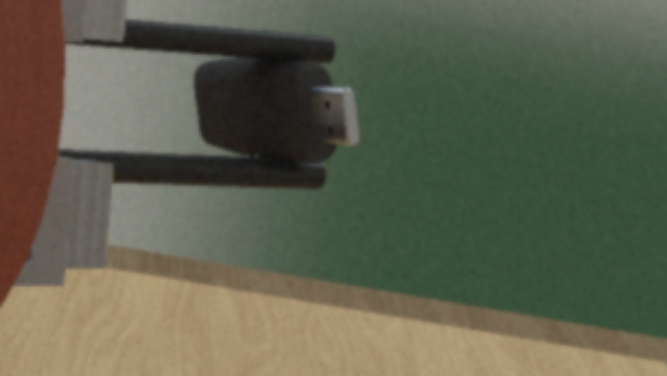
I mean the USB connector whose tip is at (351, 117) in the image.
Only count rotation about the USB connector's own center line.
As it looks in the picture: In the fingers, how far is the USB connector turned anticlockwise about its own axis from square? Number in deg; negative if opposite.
16

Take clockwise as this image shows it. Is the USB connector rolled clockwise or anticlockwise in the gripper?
Anticlockwise
